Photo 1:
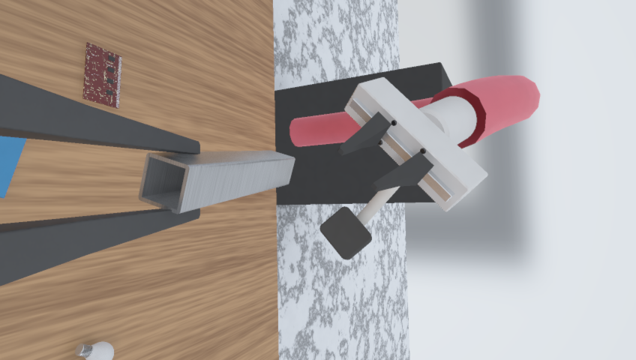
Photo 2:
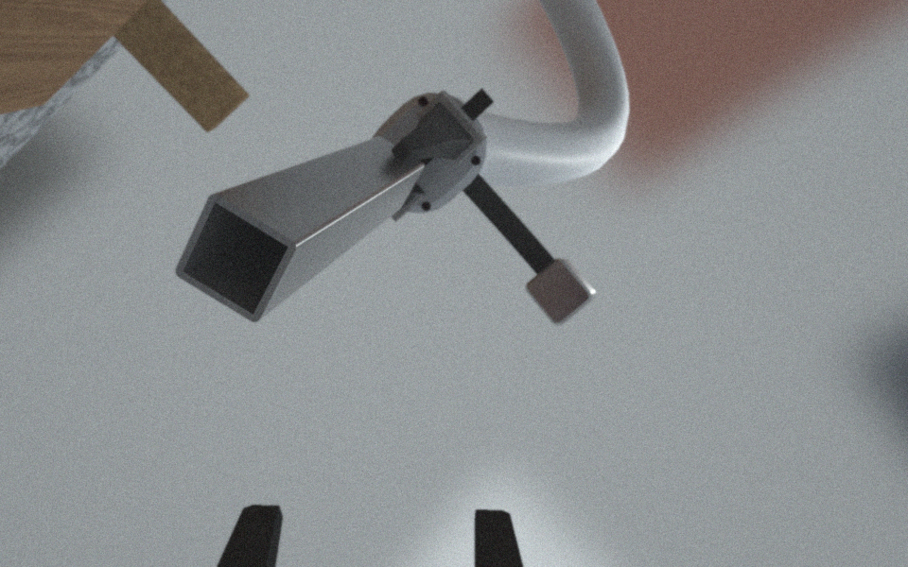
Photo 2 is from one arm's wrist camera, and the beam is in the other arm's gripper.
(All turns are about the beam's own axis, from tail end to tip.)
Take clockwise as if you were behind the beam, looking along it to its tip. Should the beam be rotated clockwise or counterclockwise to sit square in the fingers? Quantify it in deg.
counterclockwise, 16.8 degrees
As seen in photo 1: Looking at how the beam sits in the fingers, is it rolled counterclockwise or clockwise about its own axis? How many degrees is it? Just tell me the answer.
clockwise, 16.8 degrees
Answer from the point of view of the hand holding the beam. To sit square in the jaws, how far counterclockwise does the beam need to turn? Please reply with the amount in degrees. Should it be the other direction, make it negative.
+16.8
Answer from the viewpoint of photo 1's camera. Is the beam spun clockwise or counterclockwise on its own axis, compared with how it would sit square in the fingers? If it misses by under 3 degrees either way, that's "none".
clockwise
